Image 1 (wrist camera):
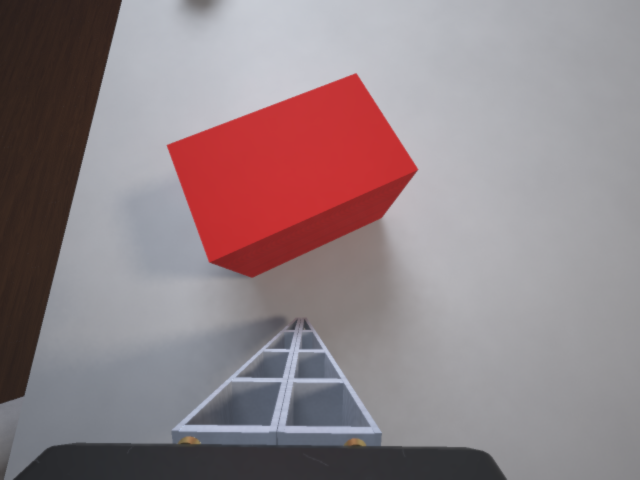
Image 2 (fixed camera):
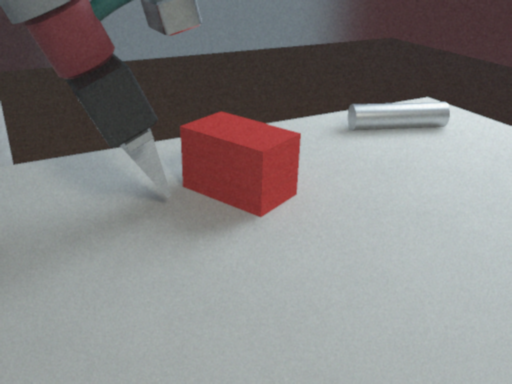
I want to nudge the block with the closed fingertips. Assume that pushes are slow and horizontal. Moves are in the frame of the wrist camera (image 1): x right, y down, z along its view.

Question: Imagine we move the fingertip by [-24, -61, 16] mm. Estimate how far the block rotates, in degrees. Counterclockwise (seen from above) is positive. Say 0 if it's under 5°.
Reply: -29

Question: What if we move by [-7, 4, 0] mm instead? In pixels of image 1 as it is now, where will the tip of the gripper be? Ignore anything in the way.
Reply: [288, 328]

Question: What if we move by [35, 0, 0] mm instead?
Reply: [367, 320]

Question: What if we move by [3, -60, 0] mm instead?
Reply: [307, 209]

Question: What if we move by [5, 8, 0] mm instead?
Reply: [311, 336]
